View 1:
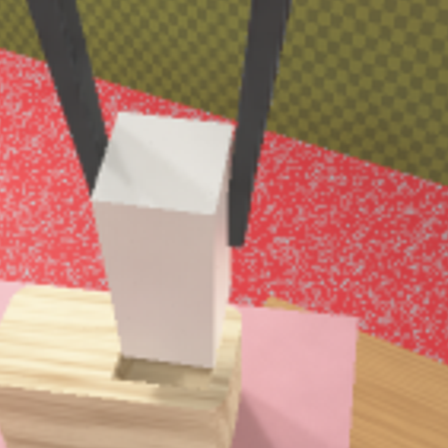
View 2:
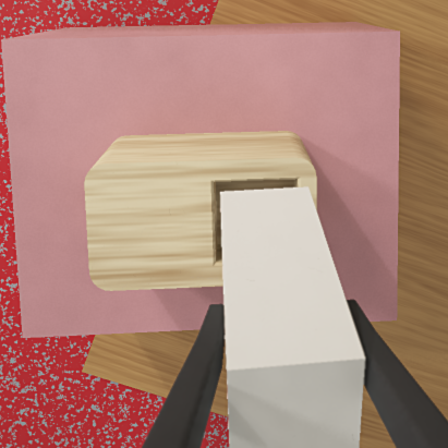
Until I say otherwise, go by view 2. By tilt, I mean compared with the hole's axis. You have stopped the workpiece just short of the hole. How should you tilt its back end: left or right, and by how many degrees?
Left, 2°
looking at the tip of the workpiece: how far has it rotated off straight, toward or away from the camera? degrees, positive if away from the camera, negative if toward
-11°
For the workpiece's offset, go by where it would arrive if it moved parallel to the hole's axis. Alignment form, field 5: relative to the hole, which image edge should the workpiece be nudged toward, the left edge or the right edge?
Left edge
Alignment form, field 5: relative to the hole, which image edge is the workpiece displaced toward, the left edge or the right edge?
Right edge
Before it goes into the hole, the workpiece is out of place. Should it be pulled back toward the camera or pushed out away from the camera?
Pushed out
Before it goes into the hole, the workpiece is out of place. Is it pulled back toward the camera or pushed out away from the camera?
Pulled back
